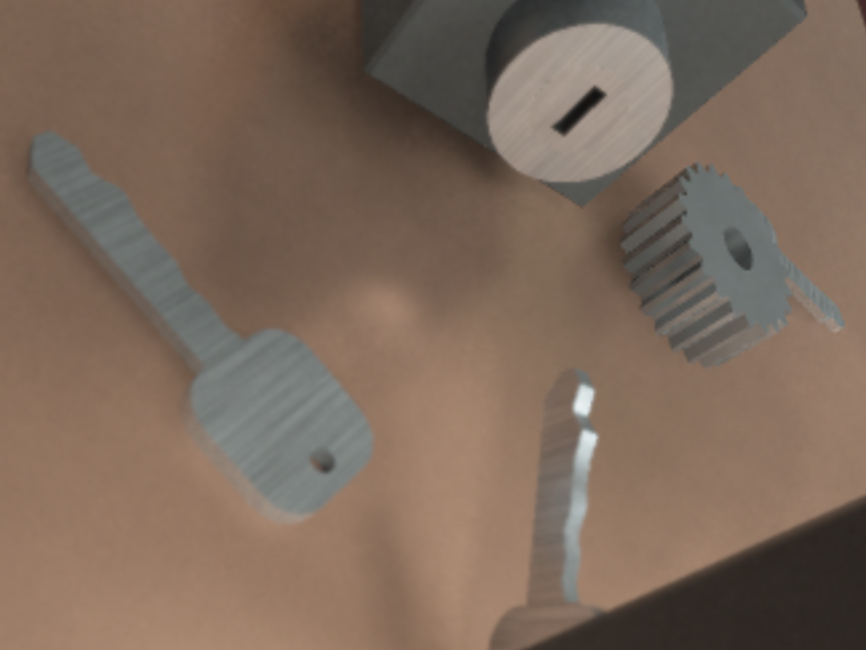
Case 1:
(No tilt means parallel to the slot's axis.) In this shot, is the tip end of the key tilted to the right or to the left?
It's tilted to the right.

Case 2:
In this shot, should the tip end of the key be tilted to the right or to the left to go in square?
It should be tilted to the left.

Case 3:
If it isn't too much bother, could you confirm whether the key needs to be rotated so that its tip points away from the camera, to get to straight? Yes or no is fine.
Yes

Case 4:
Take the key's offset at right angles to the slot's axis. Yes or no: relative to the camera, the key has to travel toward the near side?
Yes

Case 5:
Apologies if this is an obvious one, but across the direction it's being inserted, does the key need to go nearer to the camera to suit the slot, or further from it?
nearer

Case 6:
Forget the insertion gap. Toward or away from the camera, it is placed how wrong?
Too far away from the camera

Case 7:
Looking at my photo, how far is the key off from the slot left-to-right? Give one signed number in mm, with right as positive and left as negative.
-4.2 mm
